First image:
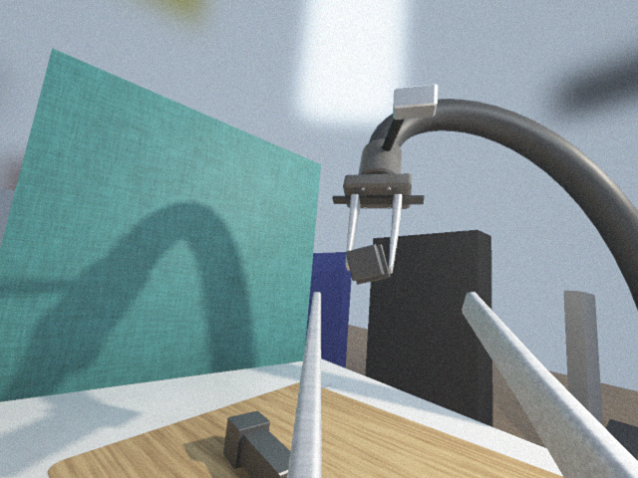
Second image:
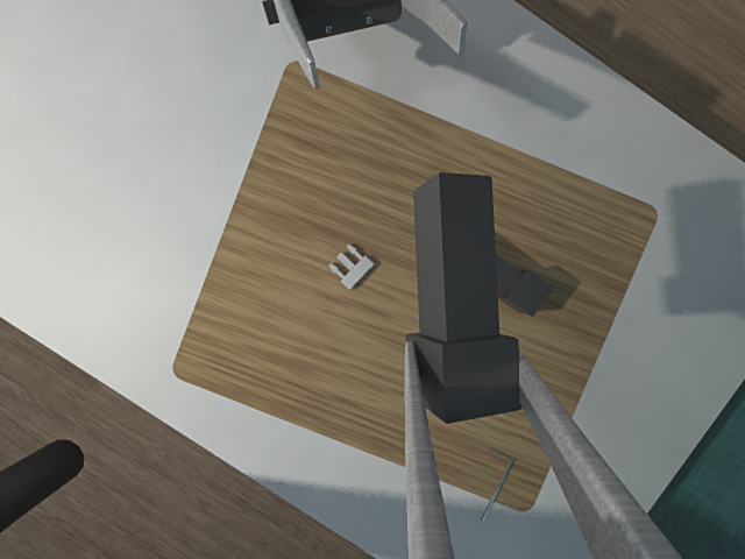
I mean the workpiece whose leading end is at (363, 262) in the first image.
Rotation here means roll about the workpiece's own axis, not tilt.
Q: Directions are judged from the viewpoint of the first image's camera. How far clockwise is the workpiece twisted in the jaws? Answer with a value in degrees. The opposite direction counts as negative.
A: -17

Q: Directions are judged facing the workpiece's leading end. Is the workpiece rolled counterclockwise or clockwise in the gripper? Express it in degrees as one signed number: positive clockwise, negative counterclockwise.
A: -17

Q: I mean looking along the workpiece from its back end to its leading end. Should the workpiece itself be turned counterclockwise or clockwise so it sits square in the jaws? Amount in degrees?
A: 17° counterclockwise

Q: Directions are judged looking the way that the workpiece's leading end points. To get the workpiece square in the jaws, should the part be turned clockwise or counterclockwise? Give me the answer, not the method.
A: Counterclockwise
